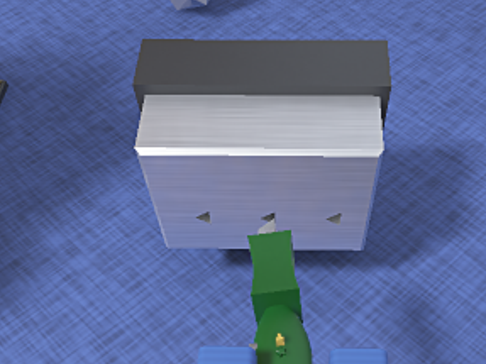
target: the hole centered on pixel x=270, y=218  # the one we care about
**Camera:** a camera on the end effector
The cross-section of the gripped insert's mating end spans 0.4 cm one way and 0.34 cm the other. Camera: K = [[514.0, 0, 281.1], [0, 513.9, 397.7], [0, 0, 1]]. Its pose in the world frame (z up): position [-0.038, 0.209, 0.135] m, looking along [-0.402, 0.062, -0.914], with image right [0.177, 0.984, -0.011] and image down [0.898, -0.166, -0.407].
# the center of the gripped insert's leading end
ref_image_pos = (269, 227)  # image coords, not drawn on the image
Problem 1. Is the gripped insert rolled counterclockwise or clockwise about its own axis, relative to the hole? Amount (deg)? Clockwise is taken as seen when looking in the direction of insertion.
Unclear from this view: probably between 11° clockwise and 25° counterclockwise. I'd look again from closer, or from another side.
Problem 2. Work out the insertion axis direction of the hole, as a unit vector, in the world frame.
[-0.98, 0.20, 0.00]
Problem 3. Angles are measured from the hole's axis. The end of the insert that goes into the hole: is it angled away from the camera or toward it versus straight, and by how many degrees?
Away from the camera, 13°
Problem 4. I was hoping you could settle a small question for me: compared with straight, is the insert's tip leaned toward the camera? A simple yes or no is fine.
No
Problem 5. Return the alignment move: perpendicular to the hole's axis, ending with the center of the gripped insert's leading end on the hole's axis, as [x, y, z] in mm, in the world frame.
[-0.3, -1.3, -22.2]
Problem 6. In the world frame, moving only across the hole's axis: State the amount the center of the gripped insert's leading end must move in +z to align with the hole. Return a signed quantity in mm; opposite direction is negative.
-22.2
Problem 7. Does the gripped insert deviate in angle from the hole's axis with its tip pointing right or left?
left
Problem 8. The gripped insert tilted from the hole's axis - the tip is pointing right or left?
left
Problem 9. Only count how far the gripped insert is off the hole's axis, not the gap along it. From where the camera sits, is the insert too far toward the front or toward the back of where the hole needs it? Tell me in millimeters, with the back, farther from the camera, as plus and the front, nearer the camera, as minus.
-22.2 mm
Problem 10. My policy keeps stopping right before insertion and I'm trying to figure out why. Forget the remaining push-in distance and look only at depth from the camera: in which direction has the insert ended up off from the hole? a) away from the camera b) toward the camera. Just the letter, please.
b
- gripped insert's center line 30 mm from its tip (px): (280, 336)
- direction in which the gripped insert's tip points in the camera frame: [-0.07, -0.80, 0.60]
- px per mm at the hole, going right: 3.9
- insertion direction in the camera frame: [0.02, -0.91, 0.41]
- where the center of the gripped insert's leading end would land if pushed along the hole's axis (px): (273, 144)
